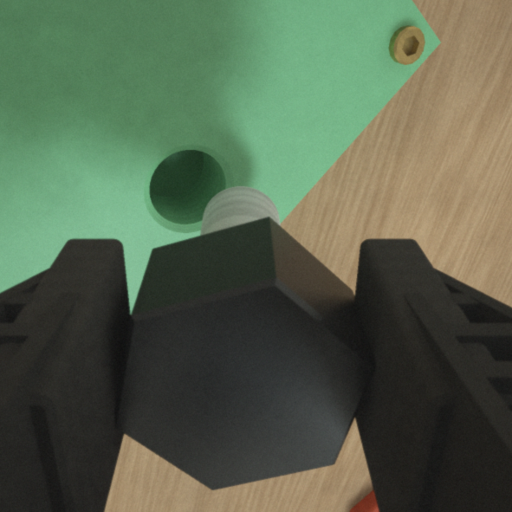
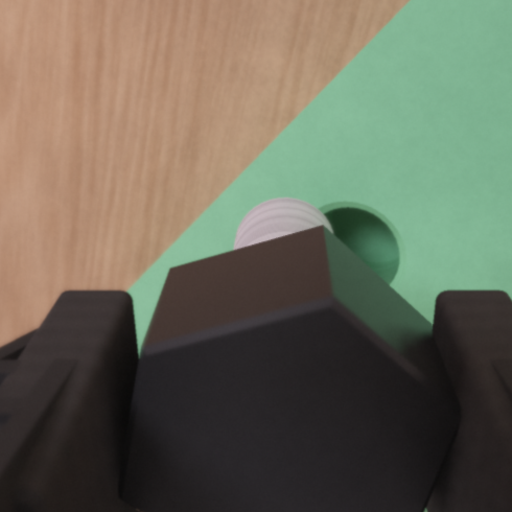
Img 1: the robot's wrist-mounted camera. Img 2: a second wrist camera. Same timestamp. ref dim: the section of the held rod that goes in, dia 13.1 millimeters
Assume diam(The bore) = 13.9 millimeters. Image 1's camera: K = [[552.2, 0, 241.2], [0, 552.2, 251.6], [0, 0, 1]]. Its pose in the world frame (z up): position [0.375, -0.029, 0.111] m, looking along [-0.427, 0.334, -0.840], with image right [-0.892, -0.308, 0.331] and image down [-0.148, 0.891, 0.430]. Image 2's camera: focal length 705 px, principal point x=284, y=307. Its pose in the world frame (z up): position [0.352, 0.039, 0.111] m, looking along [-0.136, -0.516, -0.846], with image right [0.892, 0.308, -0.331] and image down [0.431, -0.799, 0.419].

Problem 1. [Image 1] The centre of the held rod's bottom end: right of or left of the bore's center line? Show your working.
Leading end at x=241, y=222, bore at x=190, y=190
Gap along the axis ≈ 7.9 mm
Pushed straight in, it lands at x=226, y=205
Its miss has a component of 36.3 px right
Scale that way ≈ 5.42 px/mm
Offset = 36.3 / 5.42 = 6.7 mm
=> Right
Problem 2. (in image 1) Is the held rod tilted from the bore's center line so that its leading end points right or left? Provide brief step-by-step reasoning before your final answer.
Leading end at x=241, y=222
30 mm back along its center line: x=240, y=321
If it were straight, that would be at x=320, y=315
The difference has a component of 75.9 px left
At about 7.65 px/mm, that's 75.9 / 7.65 = 9.9 mm
Its back end leans asin(9.9 / 30) = 19° that way, so its leading end points right
=> Right
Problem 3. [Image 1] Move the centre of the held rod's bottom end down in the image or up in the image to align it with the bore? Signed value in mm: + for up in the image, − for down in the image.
3.8
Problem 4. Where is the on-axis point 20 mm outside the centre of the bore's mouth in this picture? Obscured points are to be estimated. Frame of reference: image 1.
x=224, y=236
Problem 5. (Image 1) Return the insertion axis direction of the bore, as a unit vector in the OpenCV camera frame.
[-0.33, -0.43, 0.84]
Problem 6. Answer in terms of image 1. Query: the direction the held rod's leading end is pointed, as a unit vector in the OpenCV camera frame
[0.00, -0.45, 0.89]
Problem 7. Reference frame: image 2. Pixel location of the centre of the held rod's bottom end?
x=285, y=245
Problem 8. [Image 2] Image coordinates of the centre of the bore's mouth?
x=348, y=257
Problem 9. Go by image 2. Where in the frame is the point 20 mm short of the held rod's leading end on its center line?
x=285, y=315
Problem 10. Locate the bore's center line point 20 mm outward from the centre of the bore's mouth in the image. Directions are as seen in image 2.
x=305, y=319
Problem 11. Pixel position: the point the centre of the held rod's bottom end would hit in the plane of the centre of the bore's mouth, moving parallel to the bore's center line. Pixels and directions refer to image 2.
x=303, y=226
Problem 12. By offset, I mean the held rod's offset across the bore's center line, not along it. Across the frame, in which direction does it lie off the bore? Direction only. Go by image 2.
left
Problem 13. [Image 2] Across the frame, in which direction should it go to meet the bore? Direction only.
right
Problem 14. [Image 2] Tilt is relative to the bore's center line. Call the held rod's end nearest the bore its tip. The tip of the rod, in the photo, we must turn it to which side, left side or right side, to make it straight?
right
